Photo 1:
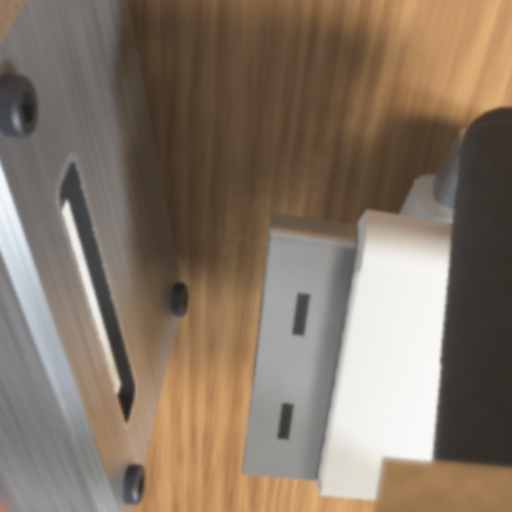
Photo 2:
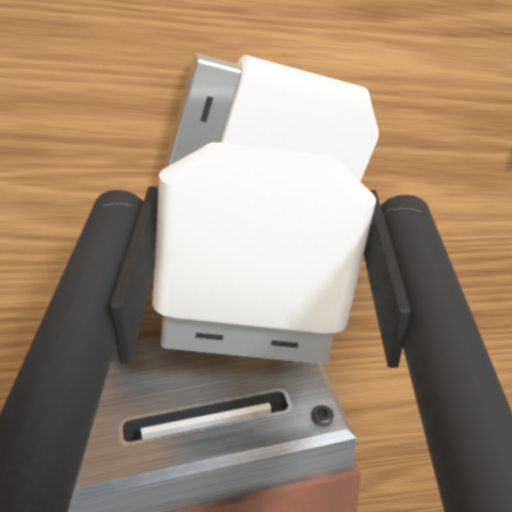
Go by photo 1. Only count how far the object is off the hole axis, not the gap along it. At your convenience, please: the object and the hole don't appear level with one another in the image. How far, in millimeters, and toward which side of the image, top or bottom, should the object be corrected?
Toward the top, 4.3 mm
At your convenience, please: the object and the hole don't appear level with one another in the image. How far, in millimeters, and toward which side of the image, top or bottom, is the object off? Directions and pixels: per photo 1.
Toward the bottom, 4.3 mm
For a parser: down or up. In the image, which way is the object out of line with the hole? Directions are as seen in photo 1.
down
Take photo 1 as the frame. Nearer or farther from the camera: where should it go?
nearer
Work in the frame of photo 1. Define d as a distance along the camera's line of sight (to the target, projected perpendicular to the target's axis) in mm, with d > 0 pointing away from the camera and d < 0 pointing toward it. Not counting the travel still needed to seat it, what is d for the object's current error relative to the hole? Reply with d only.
8.2
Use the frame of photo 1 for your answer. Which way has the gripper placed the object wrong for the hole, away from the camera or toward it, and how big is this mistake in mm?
Away from the camera, 8.2 mm.
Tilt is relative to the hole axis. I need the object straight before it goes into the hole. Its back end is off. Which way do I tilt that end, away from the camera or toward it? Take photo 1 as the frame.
Toward the camera.
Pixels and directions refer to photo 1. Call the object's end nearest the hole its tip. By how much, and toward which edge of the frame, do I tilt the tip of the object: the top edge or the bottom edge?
5° toward the bottom edge
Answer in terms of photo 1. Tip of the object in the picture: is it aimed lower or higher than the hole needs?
higher
